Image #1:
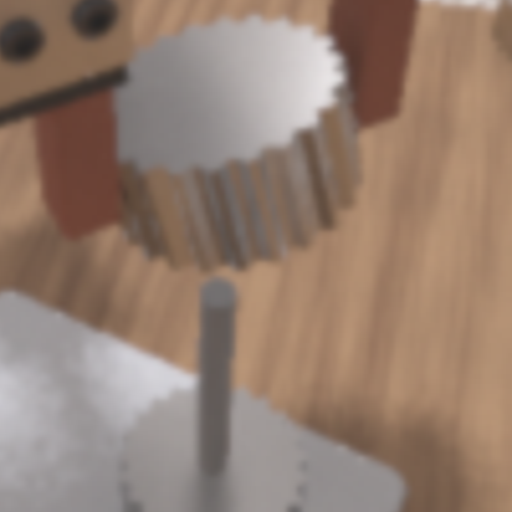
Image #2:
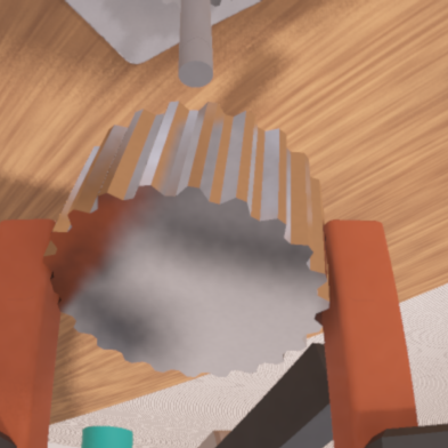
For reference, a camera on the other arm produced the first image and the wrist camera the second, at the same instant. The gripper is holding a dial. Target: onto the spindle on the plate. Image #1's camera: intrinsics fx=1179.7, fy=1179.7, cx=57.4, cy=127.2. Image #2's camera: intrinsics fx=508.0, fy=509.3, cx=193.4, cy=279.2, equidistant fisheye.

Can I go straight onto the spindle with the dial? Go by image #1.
No. Tilt the dial's rear end 14 deg right and 7 deg towards the camera, pivoting on its leading end. Move the dial 2.0 mm left and 2.2 mm away from the camera. Then slide it straight on.
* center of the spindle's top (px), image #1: (218, 292)
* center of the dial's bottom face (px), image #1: (236, 187)
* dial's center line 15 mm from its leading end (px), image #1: (213, 99)
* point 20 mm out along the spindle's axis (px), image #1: (221, 204)
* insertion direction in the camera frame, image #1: [0.07, 0.72, 0.69]
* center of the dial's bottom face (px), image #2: (200, 209)
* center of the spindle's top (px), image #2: (195, 74)
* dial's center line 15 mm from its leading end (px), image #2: (184, 291)
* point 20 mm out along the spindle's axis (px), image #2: (196, 163)
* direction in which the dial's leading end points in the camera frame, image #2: [0.14, -0.74, 0.66]
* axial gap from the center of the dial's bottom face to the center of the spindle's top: 26.0 mm
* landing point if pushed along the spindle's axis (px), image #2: (199, 87)
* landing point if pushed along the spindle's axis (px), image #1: (231, 304)
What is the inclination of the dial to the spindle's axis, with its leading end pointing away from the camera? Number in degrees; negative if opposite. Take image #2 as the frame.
13
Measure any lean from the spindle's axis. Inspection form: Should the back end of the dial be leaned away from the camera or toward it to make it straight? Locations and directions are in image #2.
The back end should be leaned 13° away from the camera.
